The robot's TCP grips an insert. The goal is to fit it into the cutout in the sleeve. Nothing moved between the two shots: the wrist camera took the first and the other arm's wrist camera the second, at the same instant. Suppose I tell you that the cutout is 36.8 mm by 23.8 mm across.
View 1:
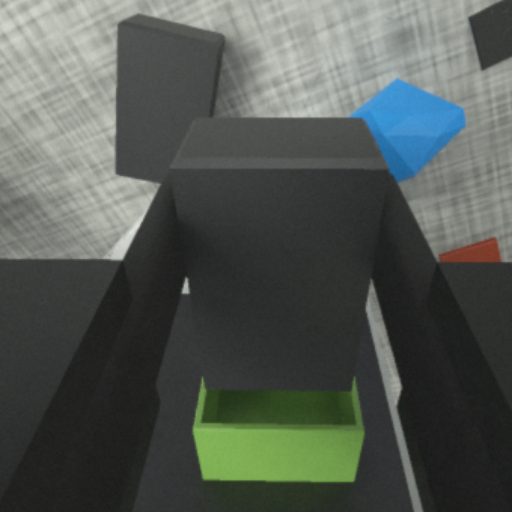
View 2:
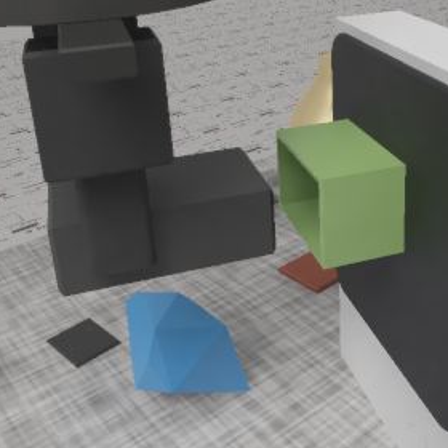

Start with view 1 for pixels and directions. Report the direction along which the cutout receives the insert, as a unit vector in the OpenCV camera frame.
[0.01, 0.84, 0.54]

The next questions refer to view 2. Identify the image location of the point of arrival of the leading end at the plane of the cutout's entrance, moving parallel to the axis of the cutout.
(297, 189)

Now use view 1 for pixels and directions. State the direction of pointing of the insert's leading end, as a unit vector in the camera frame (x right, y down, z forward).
[0.01, 0.84, 0.54]

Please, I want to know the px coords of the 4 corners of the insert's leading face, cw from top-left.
(220, 328), (336, 329), (344, 389), (211, 387)

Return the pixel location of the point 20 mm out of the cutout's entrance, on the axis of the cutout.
(278, 326)

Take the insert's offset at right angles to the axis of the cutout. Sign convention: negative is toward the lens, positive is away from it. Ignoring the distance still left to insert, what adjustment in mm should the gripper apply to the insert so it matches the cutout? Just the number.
1.8

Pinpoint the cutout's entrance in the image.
(278, 379)

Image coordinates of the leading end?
(278, 356)

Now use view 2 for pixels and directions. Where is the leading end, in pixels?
(259, 196)

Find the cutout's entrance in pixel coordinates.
(297, 195)

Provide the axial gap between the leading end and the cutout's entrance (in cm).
1.15

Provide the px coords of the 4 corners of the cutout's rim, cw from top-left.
(277, 136), (318, 183), (320, 261), (280, 205)

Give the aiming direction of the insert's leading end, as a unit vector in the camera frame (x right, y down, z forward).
[0.95, -0.14, 0.28]

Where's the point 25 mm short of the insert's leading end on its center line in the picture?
(172, 212)

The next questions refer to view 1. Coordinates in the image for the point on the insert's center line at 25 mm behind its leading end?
(278, 279)

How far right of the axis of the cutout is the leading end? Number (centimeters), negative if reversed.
-0.01

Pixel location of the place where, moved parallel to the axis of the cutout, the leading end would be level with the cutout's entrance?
(278, 385)

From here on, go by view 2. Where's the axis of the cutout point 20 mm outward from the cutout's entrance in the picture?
(231, 207)

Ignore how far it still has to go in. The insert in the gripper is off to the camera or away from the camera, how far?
To the camera, 0.9 mm.

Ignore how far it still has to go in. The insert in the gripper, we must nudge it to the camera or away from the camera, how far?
Away from the camera, 0.9 mm.
